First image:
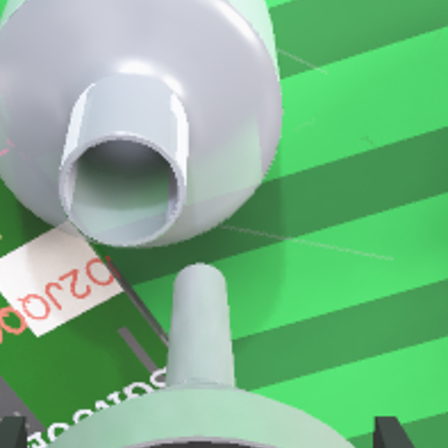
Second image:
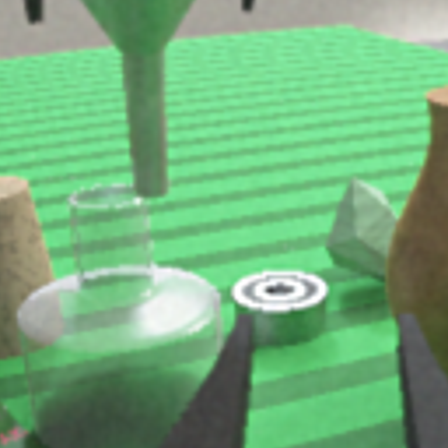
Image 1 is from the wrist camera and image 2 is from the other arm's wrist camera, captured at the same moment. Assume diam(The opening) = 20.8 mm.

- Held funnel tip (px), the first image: (200, 286)
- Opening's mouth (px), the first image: (121, 191)
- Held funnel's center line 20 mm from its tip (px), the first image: (200, 345)
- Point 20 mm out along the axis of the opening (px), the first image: (115, 244)
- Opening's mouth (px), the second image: (107, 195)
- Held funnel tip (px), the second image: (151, 193)
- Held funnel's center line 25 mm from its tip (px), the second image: (145, 103)
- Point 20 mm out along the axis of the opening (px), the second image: (102, 128)
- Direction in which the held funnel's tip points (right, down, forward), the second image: [0.01, 0.94, 0.35]
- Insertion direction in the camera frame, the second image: [0.01, 0.94, 0.35]
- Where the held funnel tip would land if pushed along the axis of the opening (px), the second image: (152, 211)
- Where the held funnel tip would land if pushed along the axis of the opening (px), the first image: (200, 272)
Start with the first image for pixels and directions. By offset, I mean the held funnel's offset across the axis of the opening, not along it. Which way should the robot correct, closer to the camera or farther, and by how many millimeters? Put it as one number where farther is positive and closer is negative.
-16.2 mm
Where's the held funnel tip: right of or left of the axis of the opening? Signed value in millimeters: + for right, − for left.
15.3
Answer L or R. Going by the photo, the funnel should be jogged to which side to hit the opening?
L
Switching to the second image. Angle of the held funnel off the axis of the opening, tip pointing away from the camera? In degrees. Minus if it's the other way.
0
